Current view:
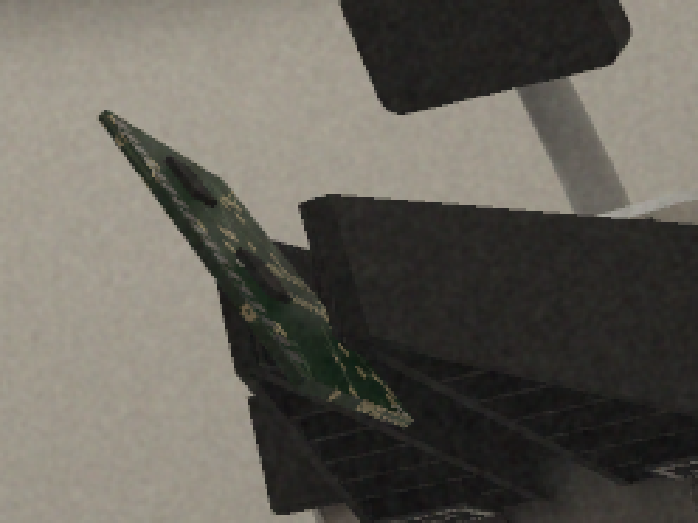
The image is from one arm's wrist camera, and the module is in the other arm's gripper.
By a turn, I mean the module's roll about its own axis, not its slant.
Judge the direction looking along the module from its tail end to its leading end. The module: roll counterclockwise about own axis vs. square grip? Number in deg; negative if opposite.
-27
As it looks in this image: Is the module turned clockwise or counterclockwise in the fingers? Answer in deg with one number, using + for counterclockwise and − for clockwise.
27
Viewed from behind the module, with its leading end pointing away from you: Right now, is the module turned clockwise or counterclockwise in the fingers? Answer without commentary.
Clockwise
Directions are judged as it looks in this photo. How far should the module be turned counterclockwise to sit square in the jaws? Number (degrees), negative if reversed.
-27
